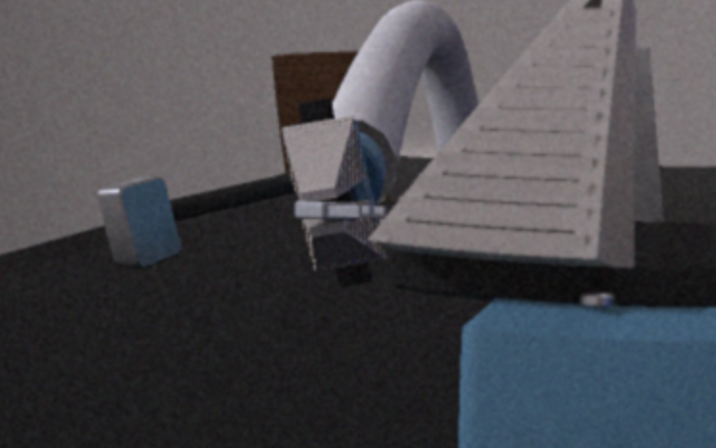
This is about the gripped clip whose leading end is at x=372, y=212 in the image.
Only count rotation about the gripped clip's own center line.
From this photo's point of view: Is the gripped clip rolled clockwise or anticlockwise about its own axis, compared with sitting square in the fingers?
Clockwise
